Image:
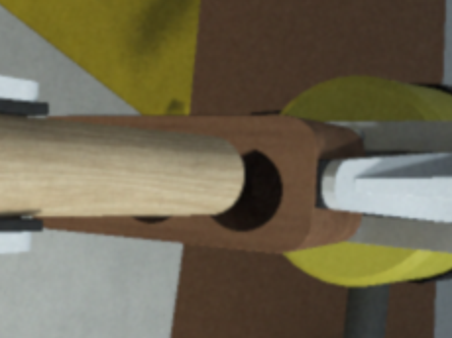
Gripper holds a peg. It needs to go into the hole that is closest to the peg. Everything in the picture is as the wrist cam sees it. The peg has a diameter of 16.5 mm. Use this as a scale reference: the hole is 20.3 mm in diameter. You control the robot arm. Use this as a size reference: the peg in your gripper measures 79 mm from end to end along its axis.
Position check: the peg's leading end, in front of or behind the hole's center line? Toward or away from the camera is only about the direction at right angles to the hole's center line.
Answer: in front
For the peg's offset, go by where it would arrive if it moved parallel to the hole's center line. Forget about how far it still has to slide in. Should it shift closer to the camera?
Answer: No
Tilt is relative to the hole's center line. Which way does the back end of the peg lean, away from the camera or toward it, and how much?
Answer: Away from the camera, 9 degrees.
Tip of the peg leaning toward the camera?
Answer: Yes
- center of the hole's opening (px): (240, 189)
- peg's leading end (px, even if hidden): (214, 175)
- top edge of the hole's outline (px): (240, 146)
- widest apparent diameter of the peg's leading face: 59 px
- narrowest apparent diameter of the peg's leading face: 51 px
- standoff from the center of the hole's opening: 24.5 mm
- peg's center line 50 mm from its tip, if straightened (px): (85, 172)
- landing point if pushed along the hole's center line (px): (257, 176)
